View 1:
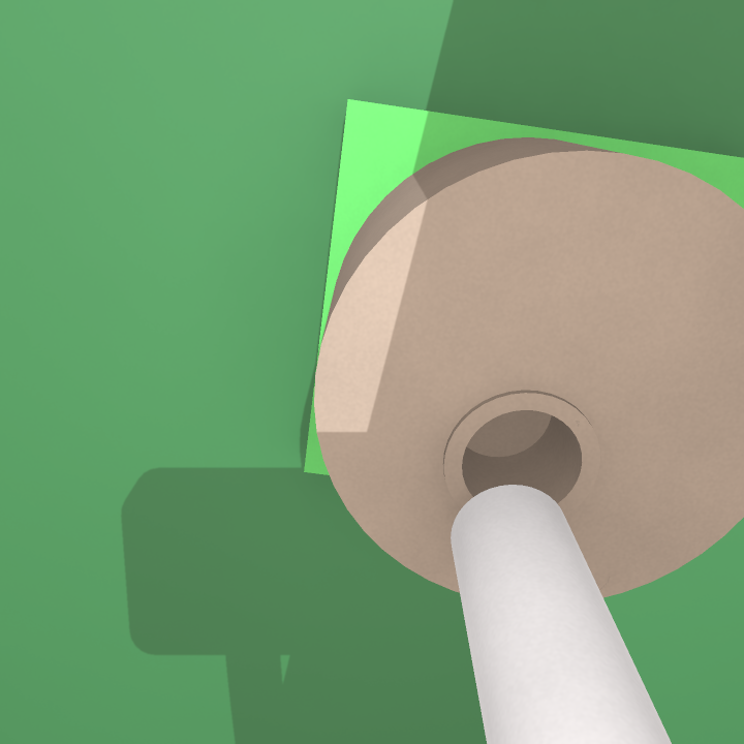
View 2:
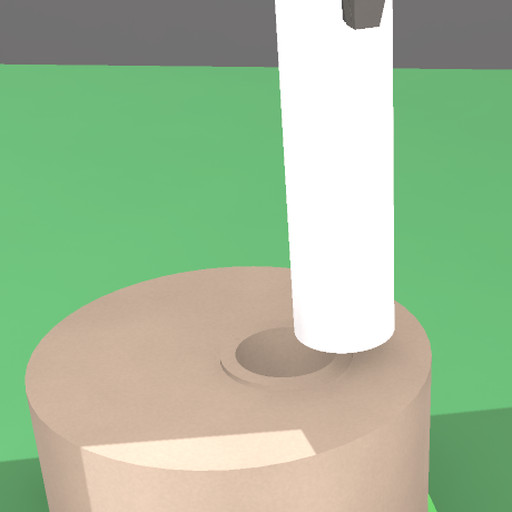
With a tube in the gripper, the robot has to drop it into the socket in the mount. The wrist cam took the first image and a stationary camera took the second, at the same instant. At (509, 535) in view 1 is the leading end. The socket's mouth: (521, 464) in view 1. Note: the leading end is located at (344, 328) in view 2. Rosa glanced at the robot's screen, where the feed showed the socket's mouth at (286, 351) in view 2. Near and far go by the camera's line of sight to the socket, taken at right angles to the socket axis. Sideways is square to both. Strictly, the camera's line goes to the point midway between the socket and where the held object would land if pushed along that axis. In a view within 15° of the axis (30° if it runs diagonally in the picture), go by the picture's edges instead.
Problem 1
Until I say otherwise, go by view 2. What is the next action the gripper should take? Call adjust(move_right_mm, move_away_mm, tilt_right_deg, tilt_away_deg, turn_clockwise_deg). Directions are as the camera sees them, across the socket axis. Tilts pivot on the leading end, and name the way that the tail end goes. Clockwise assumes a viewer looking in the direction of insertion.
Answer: adjust(-12.7, -1.8, 1, 0, 0)
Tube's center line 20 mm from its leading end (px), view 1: (531, 608)
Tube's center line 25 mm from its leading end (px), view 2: (340, 219)
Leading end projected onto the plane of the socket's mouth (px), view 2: (344, 345)
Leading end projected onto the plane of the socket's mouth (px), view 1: (505, 523)
